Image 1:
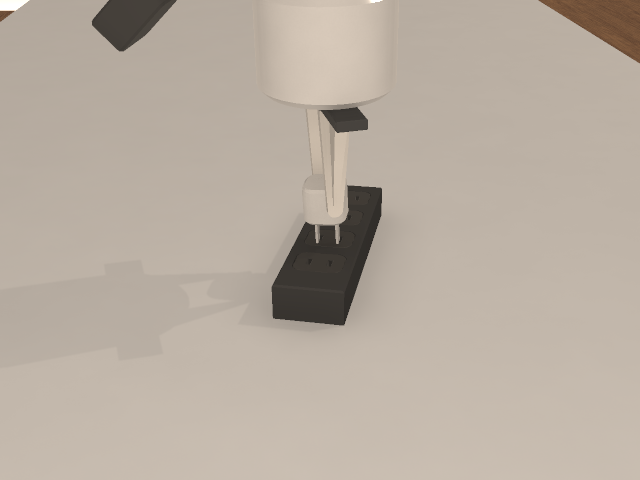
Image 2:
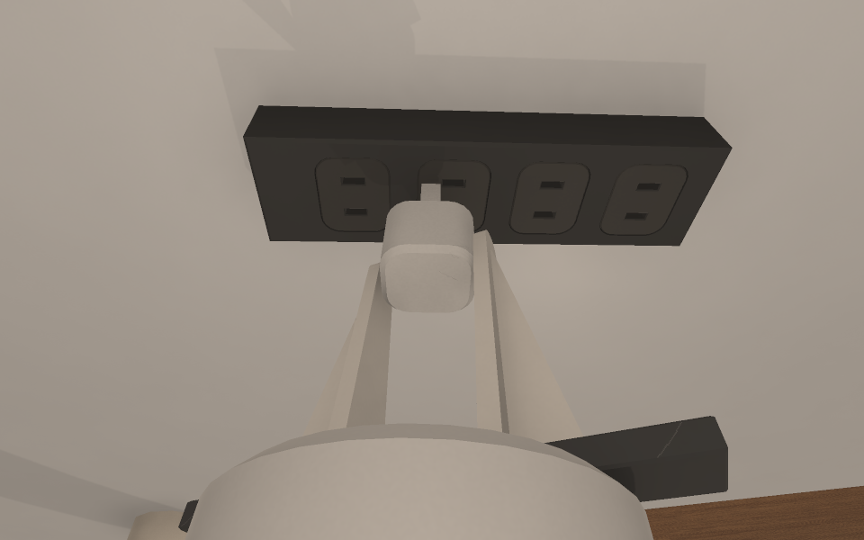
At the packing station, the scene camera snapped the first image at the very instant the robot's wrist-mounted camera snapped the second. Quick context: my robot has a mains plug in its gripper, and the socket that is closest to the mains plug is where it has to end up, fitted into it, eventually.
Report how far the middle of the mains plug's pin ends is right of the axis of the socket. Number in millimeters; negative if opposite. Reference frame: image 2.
-7.4

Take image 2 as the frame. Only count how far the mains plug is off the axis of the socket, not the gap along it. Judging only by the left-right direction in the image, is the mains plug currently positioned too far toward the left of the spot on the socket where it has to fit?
Yes

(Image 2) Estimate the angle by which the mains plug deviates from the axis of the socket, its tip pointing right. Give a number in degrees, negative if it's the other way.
3

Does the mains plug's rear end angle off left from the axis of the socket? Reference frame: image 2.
yes

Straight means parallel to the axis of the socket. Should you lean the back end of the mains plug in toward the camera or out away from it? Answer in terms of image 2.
away

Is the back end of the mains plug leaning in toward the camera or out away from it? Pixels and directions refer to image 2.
toward

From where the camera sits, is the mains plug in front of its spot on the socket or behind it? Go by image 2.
in front

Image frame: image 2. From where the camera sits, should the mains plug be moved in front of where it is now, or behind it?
behind

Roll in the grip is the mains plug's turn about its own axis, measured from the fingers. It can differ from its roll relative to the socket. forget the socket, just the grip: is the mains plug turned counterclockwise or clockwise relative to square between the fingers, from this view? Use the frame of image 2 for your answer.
clockwise
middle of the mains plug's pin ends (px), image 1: (328, 241)
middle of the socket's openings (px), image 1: (330, 238)
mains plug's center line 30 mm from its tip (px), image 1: (325, 198)
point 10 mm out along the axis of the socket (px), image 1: (329, 223)
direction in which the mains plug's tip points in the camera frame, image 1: [0.06, 0.88, 0.48]
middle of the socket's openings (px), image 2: (452, 199)
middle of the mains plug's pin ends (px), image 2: (431, 201)
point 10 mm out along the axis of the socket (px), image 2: (454, 217)
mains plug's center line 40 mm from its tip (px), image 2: (428, 281)
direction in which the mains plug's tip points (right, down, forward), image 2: [0.02, -0.67, 0.74]
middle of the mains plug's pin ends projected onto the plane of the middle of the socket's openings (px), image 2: (430, 199)
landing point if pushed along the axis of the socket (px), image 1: (328, 243)

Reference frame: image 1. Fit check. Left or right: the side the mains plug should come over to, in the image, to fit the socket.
Right

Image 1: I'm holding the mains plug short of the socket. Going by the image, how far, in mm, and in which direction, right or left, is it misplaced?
1.3 mm, left
